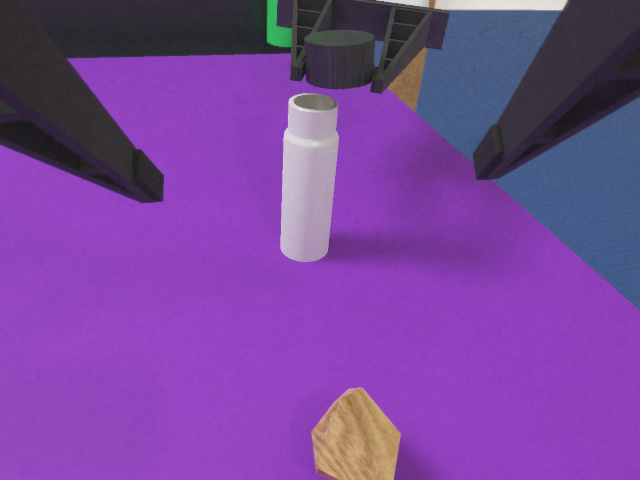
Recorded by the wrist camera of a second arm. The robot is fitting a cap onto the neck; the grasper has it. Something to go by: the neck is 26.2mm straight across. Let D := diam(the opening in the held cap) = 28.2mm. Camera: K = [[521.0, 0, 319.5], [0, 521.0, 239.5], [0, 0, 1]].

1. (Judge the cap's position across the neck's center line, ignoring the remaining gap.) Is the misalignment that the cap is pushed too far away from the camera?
No

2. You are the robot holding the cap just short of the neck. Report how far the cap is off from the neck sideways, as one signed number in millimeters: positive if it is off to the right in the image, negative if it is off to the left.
+12.4 mm

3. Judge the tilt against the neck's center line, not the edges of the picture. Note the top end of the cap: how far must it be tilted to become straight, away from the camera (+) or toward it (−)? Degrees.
-1.9°

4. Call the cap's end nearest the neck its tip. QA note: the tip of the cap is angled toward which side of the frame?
Right

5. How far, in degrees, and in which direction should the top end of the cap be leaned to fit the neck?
5.7° to the right

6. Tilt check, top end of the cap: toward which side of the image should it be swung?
Right
